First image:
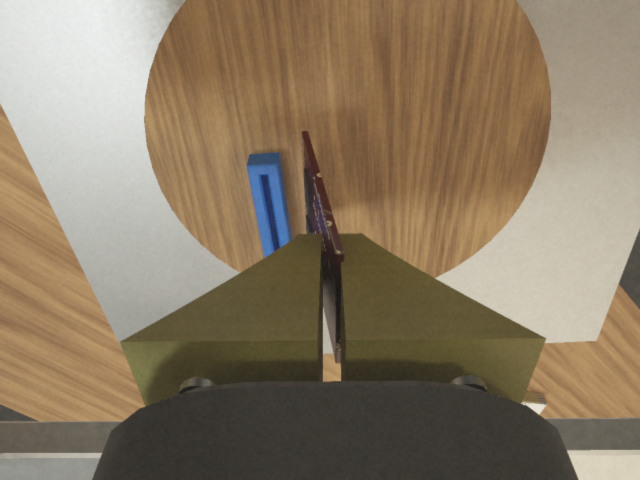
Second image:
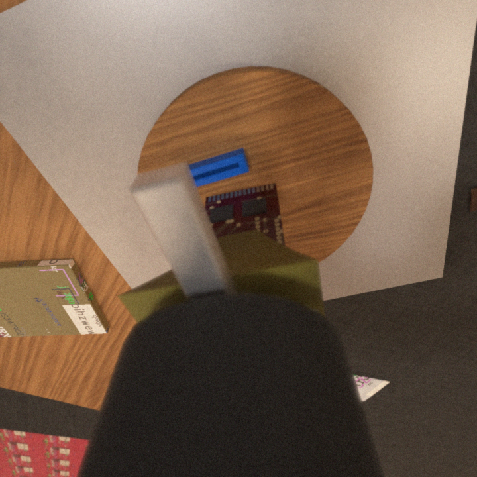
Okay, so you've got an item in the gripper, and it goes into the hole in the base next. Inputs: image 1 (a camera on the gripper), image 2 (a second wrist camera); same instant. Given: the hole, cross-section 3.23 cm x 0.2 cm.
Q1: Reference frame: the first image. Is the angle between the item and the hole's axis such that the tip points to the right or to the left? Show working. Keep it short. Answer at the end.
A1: Tip at x=306, y=183
30 mm back along its center line: x=324, y=253
If it were straight, that would be at x=302, y=251
The difference has a component of 21.8 px to the right
At about 4.36 px/mm, that's 21.8 / 4.36 = 5.0 mm
Its tail end leans asin(5.0 / 30) = 10° that way, so its tip points to the left
Answer: left

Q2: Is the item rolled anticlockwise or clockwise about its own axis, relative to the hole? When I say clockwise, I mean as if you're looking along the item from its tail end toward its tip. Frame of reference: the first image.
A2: clockwise

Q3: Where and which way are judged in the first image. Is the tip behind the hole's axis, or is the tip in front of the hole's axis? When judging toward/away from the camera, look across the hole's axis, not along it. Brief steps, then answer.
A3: The first image: tip at x=306, y=183, hole at x=272, y=223
The second image: tip at x=240, y=191, hole at x=203, y=176
Let g be the gap along the axis, d the offset away from the first image's camera, and s the offset to the right in the first image
s ≈ 8.6 mm
In the first image it looks -12.3 mm out along the axis: 0.59 g + 0.81 d - 0.04 s = -12.3
In the second image it looks 17.4 mm across the axis (right is positive): -0.93 d + 0.36 s = 17.4
Solving: g = 0.9 mm, d = -15.4 mm
Answer: in front

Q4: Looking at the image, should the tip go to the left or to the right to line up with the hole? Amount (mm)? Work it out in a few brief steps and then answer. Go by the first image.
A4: Tip at x=306, y=183, hole at x=272, y=223
Gap along the axis ≈ 0.7 mm
Pushed straight in, it lands at x=306, y=182
Its miss has a component of 30.1 px to the right
Scale that way ≈ 3.51 px/mm
Offset = 30.1 / 3.51 = 8.6 mm
Answer: left, 8.6 mm

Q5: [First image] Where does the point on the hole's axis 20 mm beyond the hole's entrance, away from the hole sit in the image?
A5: x=265, y=268

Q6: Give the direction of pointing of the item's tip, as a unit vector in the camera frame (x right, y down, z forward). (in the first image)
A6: [-0.16, -0.63, 0.76]

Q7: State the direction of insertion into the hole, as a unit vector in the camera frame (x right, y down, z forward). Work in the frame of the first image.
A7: [0.00, -0.61, 0.79]

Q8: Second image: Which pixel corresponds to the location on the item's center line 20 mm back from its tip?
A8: x=241, y=222

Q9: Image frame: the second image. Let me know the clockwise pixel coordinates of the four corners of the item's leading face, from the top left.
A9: x=205, y=197, x=275, y=182, x=276, y=185, x=207, y=199

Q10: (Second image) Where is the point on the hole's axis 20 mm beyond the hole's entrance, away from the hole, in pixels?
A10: x=198, y=199

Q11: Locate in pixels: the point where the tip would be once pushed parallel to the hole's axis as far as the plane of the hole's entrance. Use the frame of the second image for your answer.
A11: x=240, y=190

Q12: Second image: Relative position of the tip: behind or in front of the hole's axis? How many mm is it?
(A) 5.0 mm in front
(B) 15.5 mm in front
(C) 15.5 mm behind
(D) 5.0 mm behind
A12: D

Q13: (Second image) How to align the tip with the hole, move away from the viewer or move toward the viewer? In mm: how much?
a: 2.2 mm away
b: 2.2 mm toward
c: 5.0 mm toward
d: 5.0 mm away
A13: c

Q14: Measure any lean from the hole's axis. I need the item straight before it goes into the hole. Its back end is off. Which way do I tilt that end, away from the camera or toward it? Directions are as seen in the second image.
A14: Toward the camera.

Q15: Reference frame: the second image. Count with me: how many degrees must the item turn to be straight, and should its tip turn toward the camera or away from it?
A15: 9 degrees, away from the camera.
